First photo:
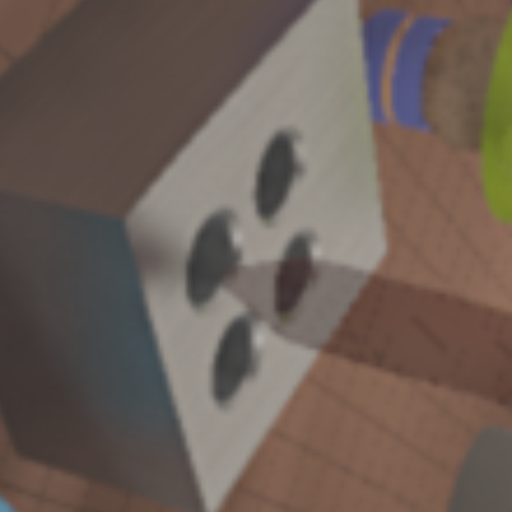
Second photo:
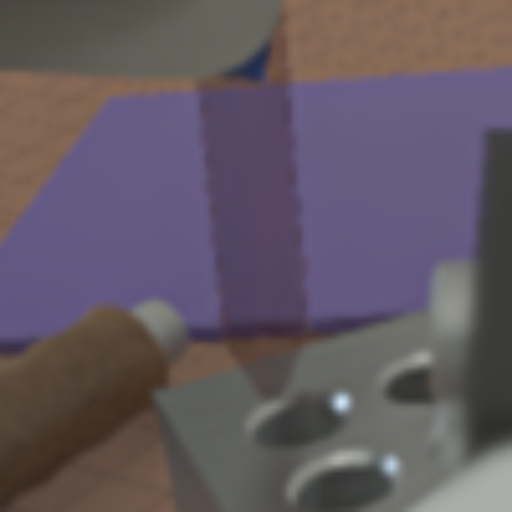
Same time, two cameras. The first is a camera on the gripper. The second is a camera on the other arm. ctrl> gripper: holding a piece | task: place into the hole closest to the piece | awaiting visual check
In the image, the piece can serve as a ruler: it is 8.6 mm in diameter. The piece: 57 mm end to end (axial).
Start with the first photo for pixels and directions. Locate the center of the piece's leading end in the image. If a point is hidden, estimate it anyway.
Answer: (228, 278)
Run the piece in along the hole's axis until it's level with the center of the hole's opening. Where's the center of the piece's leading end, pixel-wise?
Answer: (202, 272)
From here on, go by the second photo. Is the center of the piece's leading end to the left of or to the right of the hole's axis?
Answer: Left
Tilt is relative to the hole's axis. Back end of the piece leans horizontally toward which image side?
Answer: Right
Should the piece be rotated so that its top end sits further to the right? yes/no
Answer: no
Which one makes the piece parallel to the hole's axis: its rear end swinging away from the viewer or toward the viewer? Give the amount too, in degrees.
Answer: Away, 5 degrees
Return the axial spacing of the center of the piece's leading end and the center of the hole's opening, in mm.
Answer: 3.1 mm
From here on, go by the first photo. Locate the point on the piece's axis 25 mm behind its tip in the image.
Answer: (464, 346)
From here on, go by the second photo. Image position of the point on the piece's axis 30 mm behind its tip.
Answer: (248, 134)
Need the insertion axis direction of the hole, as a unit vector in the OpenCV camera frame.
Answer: [0.10, 0.94, 0.32]
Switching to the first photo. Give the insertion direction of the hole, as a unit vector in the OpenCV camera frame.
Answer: [-0.95, -0.25, 0.22]
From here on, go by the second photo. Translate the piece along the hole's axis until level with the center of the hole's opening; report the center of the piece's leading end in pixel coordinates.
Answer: (276, 424)
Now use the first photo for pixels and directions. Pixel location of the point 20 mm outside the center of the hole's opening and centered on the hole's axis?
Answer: (392, 304)
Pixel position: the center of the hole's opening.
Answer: (214, 261)
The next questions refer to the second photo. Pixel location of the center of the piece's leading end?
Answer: (271, 397)
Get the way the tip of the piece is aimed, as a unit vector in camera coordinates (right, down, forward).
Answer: [0.01, 0.92, 0.39]
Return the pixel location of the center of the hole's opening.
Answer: (299, 419)
